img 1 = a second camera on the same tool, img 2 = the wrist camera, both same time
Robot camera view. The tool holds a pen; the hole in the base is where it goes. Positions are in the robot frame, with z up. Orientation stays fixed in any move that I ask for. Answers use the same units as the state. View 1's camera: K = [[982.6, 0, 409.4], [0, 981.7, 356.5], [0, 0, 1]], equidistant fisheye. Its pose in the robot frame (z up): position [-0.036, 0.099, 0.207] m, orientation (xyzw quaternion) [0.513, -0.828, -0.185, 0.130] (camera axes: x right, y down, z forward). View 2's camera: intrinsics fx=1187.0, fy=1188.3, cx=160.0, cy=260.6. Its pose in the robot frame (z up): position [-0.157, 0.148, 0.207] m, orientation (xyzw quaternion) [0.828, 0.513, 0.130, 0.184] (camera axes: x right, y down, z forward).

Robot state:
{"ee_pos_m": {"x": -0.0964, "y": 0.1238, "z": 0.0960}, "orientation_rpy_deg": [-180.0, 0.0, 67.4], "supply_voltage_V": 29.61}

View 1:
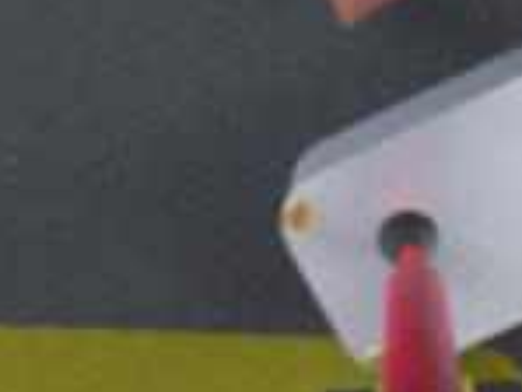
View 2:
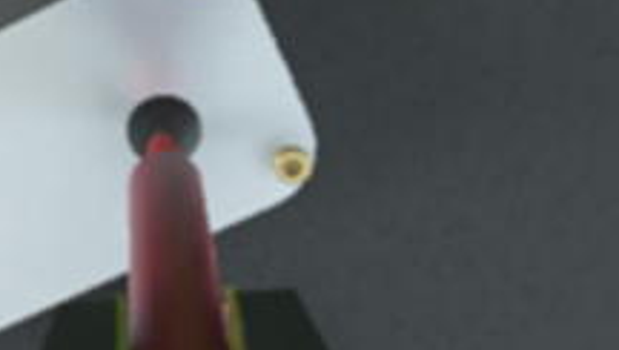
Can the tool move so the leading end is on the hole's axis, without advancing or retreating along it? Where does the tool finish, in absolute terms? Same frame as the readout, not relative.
{"x": -0.0956, "y": 0.1241, "z": 0.0960}
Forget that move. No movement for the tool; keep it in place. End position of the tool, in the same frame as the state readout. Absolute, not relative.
{"x": -0.0964, "y": 0.1238, "z": 0.0960}
